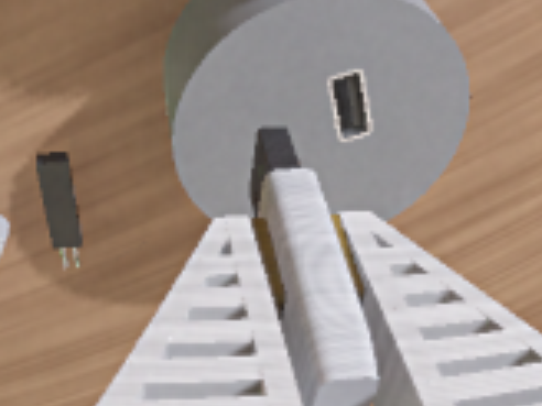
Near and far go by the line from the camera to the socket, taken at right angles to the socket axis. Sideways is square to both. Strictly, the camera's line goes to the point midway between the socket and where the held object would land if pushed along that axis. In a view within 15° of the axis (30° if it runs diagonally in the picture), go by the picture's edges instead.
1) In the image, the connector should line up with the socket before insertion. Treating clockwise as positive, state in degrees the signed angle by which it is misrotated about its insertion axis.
+18°
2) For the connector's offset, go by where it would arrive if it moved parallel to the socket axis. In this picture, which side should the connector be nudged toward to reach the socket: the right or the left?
It should be nudged toward the right.
